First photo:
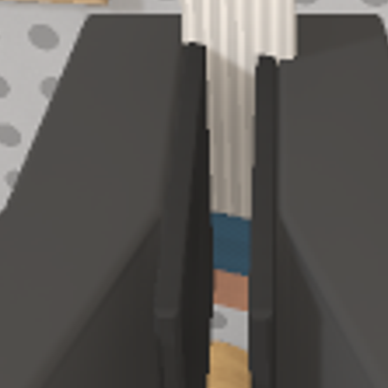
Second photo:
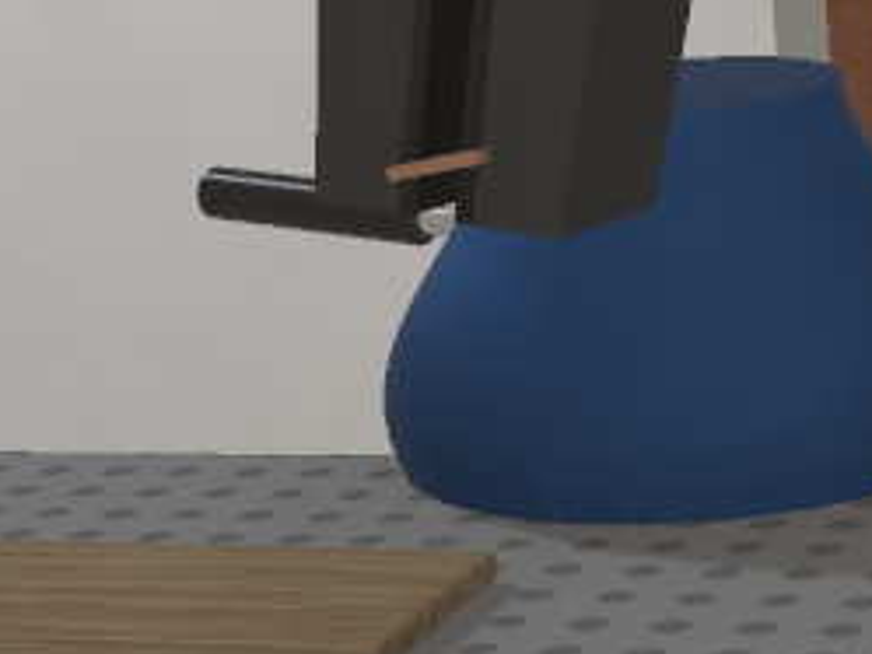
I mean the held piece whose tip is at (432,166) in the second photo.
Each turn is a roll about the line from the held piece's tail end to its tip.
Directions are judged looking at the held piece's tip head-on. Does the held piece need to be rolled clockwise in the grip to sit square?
yes
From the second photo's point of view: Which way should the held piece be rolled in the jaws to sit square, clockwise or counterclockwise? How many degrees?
clockwise, 18.6°
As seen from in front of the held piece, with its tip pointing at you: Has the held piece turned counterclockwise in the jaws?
yes
